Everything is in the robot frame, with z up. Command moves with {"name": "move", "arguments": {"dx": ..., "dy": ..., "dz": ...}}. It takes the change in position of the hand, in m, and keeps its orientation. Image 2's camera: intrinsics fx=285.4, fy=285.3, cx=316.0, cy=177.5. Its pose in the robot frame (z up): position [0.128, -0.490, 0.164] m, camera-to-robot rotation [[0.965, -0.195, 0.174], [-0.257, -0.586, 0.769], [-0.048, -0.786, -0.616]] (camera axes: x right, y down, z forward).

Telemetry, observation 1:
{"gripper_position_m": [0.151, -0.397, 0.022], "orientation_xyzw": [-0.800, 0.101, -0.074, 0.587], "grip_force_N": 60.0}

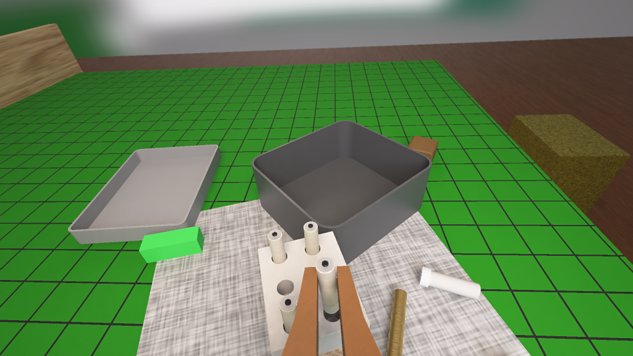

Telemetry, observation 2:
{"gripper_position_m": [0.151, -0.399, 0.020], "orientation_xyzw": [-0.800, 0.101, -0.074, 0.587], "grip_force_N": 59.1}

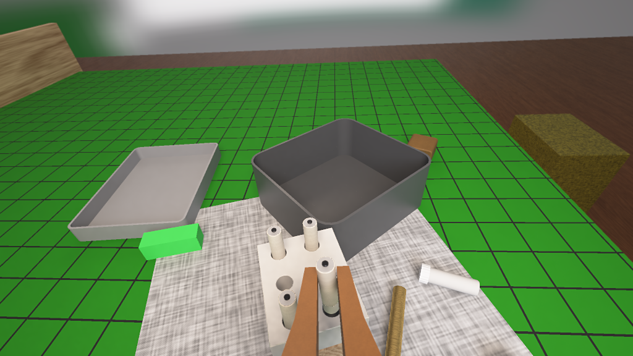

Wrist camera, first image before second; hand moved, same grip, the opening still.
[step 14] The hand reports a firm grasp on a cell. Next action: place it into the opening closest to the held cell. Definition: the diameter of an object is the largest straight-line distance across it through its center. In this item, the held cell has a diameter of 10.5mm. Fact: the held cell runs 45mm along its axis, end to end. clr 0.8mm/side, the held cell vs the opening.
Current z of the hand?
0.020 m
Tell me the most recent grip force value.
59.1 N
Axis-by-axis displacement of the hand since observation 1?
[0.000, -0.002, -0.002]
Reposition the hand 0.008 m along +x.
{"name": "move", "arguments": {"dx": 0.008, "dy": 0.000, "dz": 0.000}}
